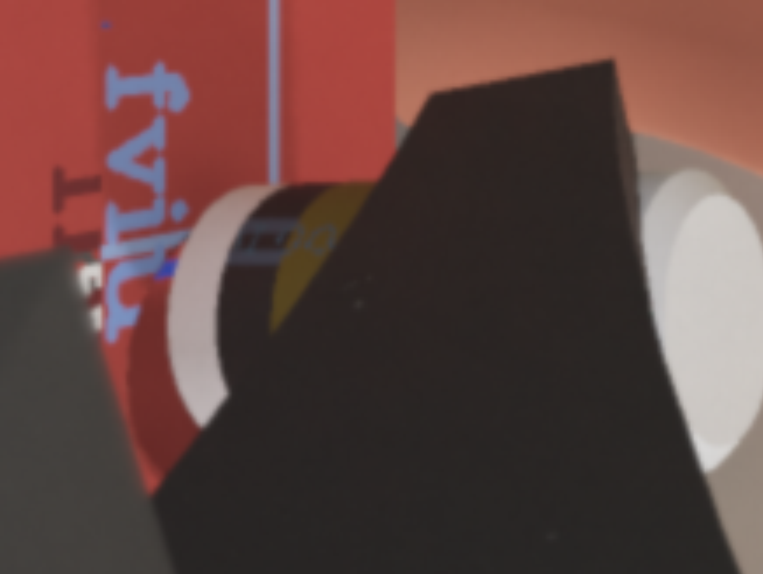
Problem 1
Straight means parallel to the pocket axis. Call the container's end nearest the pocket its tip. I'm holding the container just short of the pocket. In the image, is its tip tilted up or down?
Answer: Down
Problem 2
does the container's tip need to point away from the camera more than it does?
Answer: yes
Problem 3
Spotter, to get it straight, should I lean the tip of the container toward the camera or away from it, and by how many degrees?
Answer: Away from the camera, 4°
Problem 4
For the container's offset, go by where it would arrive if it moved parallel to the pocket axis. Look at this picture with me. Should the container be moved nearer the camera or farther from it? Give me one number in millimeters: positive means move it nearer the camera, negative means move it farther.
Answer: -4.8 mm
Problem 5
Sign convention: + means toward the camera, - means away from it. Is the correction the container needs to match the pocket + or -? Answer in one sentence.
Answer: The correction is -.
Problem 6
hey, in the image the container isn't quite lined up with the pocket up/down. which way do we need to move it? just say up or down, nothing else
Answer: down
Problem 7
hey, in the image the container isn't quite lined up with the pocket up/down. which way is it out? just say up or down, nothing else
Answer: up
